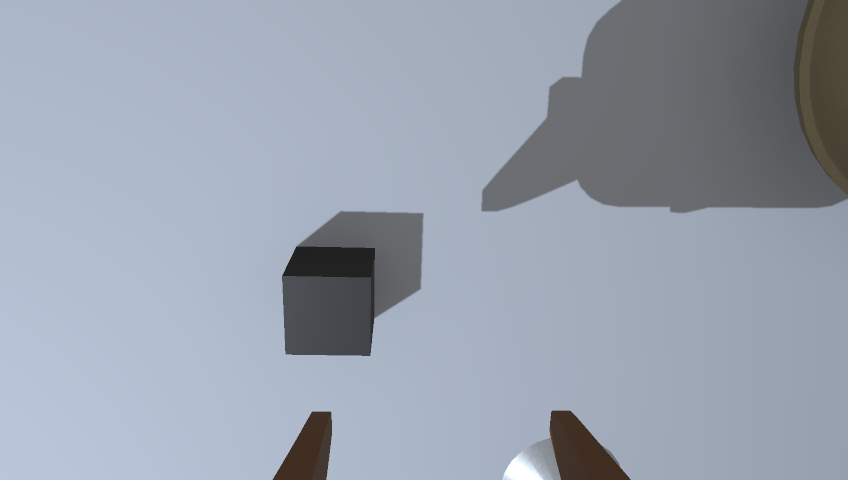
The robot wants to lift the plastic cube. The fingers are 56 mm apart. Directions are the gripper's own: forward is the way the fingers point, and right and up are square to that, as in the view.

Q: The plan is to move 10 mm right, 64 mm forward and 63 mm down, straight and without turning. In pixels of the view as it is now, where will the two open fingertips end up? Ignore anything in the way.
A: (382, 463) and (527, 462)

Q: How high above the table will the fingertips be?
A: 14 mm

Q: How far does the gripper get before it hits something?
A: All the way

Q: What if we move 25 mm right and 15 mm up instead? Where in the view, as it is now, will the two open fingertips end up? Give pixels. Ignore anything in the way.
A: (431, 368) and (654, 368)
